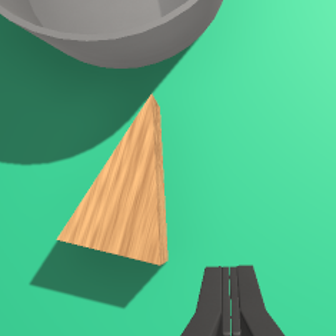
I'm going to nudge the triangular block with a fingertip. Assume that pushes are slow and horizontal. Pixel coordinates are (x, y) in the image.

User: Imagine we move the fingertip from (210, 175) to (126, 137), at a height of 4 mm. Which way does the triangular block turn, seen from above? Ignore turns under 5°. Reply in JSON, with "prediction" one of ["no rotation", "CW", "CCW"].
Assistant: {"prediction": "CCW"}
